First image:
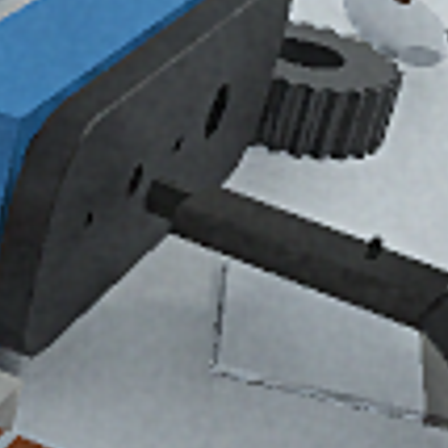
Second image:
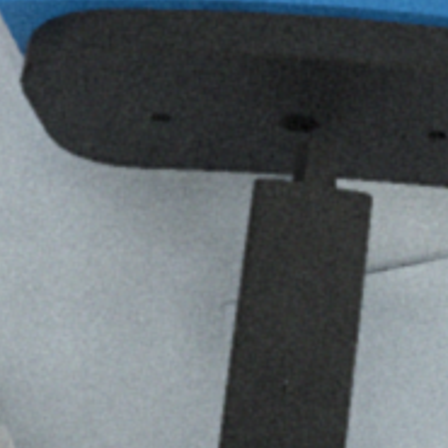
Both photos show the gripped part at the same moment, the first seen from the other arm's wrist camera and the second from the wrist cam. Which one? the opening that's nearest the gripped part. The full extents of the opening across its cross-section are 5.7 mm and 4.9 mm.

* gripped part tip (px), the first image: [151, 192]
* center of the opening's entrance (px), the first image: [135, 180]
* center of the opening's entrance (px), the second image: [298, 123]
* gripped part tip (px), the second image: [318, 146]
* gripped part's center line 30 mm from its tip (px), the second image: [289, 383]
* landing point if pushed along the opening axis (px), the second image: [319, 132]
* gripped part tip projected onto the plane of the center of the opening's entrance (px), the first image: [138, 188]
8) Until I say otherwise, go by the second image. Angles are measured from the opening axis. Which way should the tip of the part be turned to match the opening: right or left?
Left
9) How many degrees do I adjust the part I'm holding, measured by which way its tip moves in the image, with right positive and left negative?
-3°
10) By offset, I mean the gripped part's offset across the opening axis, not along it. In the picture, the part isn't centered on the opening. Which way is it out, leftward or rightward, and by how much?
Rightward, 2.6 mm
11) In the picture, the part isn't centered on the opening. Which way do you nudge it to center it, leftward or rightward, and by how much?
Leftward, 2.6 mm
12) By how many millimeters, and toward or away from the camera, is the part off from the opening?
2.1 mm away from the camera.
